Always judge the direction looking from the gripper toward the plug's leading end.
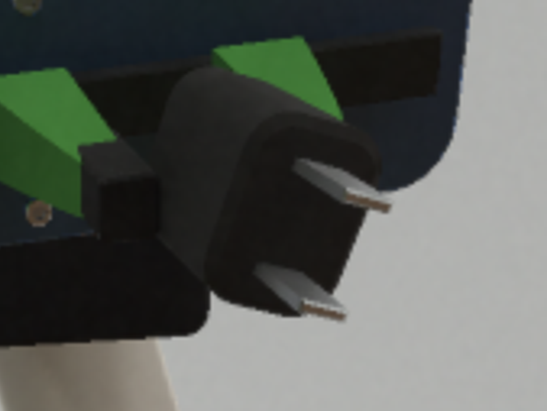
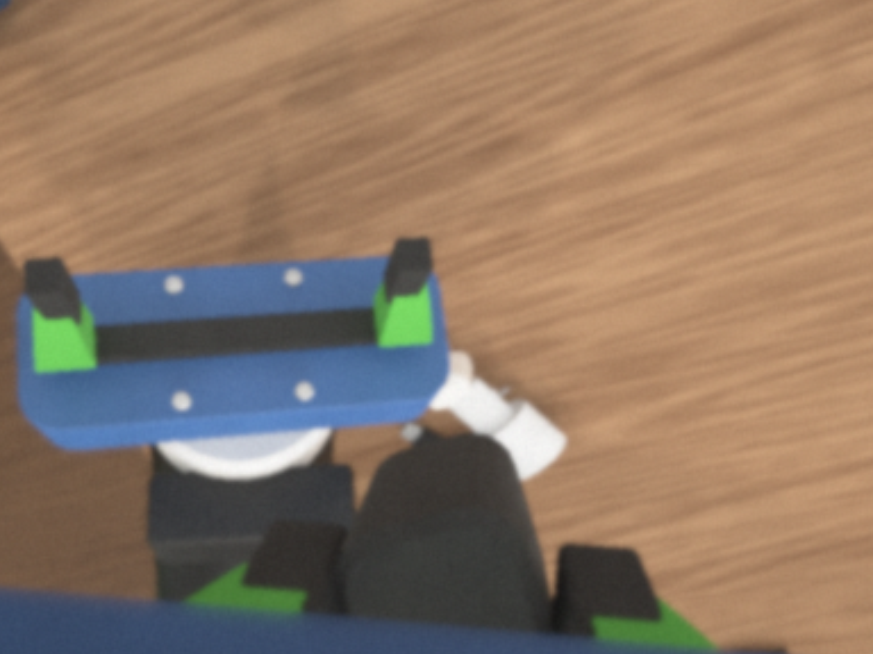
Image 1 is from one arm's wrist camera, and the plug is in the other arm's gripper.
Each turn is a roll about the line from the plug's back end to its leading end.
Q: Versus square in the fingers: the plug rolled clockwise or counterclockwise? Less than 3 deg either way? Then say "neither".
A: counterclockwise

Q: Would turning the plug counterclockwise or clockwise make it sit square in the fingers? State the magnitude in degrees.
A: clockwise, 21 deg
